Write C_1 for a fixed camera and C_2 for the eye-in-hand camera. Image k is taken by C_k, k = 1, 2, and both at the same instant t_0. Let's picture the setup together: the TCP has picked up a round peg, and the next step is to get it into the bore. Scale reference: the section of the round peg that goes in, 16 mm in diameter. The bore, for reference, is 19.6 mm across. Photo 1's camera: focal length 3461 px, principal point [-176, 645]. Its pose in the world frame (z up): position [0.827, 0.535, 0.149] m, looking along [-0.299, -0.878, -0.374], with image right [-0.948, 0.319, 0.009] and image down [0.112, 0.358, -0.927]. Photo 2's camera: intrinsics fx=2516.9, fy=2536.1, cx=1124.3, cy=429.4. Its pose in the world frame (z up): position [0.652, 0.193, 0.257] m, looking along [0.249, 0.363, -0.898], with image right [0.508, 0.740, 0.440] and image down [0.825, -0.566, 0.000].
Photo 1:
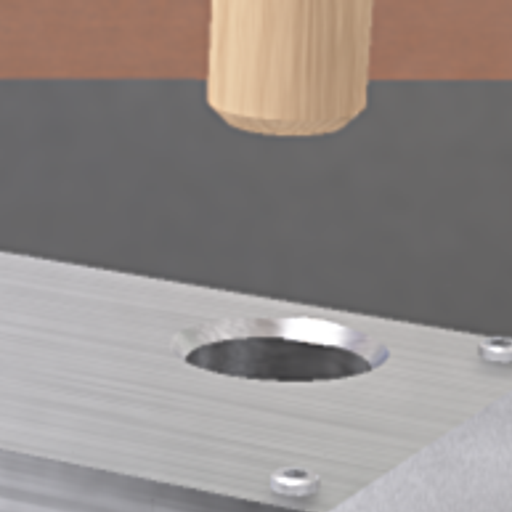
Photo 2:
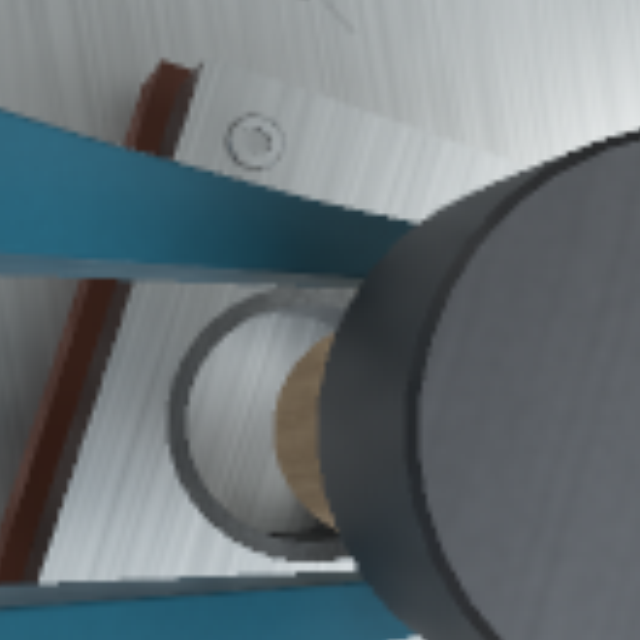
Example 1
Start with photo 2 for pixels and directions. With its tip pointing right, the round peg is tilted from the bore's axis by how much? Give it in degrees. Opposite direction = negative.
0
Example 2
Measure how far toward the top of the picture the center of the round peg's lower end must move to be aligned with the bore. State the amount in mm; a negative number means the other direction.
0.6
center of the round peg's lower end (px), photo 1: [285, 121]
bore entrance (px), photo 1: [278, 348]
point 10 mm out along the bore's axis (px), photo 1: [284, 256]
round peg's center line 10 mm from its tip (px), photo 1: [290, 24]
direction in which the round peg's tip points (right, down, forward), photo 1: [-0.01, 0.93, 0.38]
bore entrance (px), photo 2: [314, 422]
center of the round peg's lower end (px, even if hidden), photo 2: [382, 429]
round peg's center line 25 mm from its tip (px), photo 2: [450, 429]
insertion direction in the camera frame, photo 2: [-0.44, 0.00, 0.90]
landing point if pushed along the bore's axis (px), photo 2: [330, 429]
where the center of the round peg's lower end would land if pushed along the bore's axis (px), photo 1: [271, 351]
